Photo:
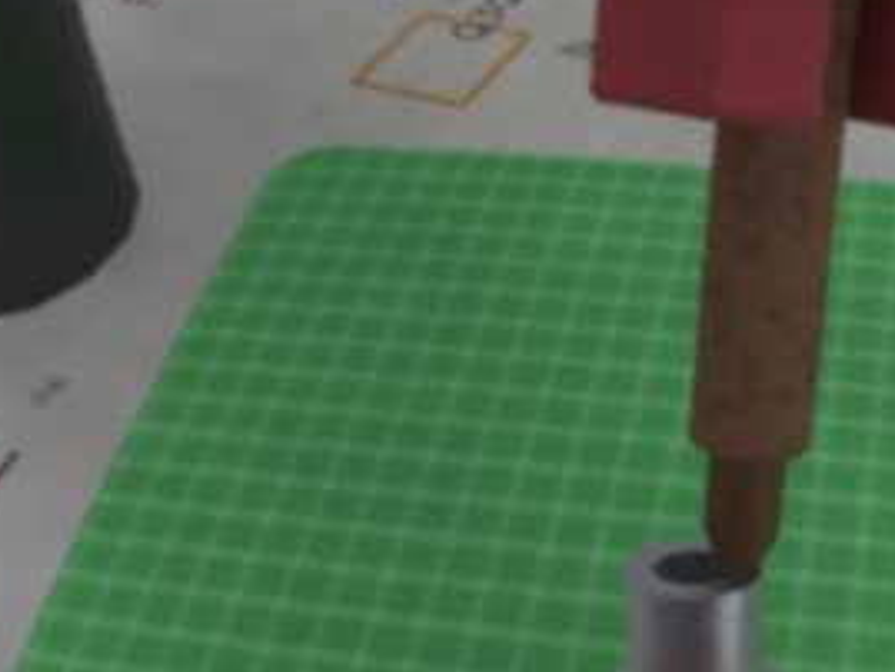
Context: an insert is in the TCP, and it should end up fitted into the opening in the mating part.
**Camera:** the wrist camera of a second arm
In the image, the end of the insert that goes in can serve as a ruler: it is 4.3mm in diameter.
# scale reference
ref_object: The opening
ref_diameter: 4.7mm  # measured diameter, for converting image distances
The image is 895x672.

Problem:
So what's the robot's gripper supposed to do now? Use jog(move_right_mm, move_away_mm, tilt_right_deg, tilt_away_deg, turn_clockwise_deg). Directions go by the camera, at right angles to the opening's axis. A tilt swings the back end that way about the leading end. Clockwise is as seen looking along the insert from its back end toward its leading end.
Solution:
jog(-2.5, 0.1, -5, -4, 0)
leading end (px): x=738, y=563
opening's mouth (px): x=694, y=567
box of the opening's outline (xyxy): [652, 550, 735, 585]
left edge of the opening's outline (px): x=652, y=567
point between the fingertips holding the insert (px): x=807, y=118
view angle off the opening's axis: 65 degrees

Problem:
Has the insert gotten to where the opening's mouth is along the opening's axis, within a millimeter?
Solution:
yes
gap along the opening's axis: 0.3 mm
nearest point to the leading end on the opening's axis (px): x=693, y=562
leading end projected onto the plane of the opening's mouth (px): x=738, y=567
